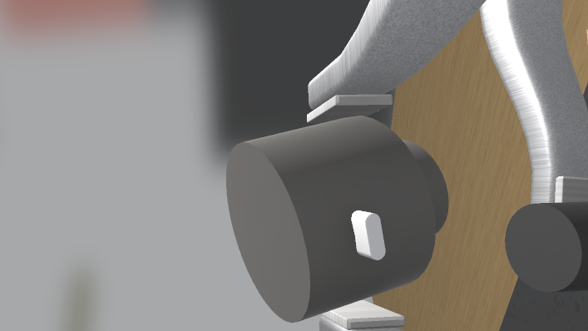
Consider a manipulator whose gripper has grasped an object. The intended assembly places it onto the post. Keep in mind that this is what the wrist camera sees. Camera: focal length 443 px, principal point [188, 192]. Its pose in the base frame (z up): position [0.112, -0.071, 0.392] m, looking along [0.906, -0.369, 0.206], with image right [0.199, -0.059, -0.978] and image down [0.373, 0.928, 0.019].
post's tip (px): [539, 247]
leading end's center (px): [408, 189]
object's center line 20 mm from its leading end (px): [327, 212]
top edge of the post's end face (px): [535, 203]
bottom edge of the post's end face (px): [543, 291]
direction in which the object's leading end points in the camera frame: [0.95, -0.24, 0.22]
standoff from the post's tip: 20.3 mm
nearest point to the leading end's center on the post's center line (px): [441, 251]
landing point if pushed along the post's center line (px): [496, 186]
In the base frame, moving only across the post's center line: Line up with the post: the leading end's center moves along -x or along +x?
-x
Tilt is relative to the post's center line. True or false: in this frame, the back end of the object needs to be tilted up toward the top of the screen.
True
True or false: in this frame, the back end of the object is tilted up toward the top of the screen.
False
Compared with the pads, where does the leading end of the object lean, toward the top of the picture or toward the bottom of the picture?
up
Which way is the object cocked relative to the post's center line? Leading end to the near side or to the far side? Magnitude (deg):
7 deg to the far side
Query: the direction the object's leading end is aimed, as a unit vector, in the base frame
[0.29, -0.36, -0.89]
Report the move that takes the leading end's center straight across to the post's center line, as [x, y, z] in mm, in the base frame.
[-4.9, 15.1, -3.1]
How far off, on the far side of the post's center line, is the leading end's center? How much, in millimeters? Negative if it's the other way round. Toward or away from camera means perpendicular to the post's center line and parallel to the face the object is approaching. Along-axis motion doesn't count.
9.7
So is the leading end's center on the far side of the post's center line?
yes
